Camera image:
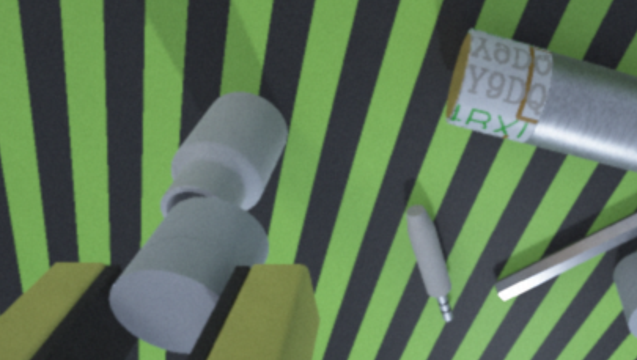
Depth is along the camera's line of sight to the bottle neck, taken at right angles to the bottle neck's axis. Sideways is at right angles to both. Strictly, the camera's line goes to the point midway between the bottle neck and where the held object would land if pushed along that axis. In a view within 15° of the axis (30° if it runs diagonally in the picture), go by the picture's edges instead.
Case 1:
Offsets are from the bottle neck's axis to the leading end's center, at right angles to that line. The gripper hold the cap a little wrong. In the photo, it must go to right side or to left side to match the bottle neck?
Left side

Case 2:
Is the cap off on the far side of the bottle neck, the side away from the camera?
No

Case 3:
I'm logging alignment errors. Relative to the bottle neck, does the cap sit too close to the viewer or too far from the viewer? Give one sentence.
It sits too close to the viewer.

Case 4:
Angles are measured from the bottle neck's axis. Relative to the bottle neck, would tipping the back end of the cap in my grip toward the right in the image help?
Yes

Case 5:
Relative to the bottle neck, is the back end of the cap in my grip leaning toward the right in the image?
No
